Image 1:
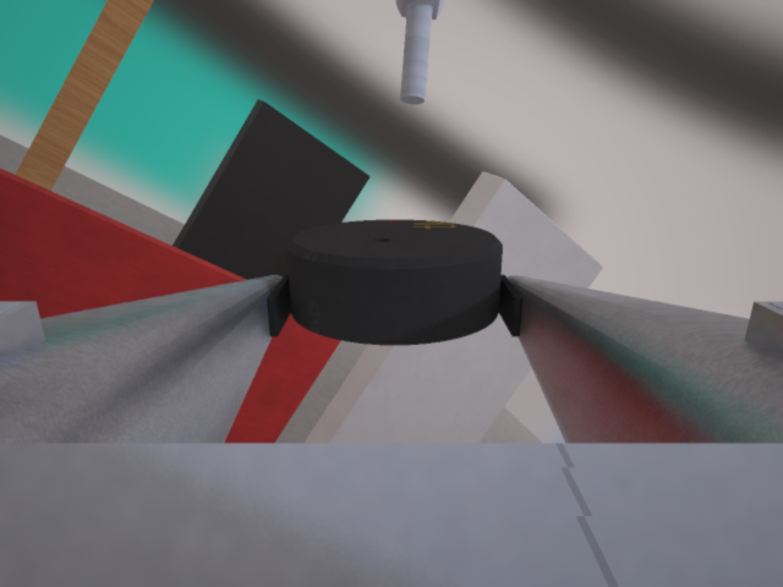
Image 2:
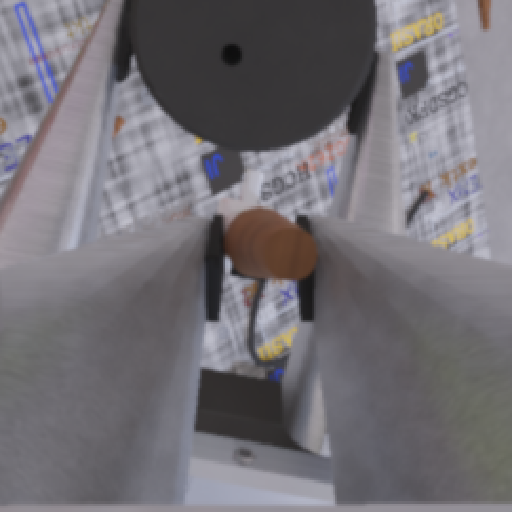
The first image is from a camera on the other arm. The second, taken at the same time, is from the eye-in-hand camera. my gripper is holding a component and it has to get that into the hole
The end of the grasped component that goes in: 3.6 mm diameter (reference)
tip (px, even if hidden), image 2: [228, 230]
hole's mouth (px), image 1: [380, 240]
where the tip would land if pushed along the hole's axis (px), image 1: [410, 272]
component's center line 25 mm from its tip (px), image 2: [245, 237]
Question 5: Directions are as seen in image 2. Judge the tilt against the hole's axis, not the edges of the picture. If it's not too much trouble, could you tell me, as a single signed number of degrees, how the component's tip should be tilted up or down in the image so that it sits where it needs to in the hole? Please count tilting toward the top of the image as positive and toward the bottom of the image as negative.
+15°
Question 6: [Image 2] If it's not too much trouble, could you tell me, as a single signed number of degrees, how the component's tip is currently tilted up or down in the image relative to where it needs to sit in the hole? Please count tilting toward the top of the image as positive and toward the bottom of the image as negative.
-15°
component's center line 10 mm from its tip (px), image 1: [418, 29]
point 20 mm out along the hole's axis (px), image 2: [228, 67]
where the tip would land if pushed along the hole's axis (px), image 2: [232, 192]
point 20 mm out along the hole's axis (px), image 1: [379, 139]
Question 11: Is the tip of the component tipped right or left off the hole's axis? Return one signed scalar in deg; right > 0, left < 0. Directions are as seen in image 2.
-8
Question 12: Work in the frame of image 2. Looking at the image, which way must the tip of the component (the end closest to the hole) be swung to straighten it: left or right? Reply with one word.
right
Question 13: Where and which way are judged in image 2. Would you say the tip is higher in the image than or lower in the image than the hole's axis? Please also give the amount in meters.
0.0264 m lower
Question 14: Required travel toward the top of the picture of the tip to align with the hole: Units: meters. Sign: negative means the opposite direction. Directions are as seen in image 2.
0.0264
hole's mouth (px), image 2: [231, 55]
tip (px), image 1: [412, 100]
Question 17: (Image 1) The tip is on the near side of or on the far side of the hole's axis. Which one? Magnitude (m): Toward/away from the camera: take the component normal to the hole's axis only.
0.0259 m to the near side
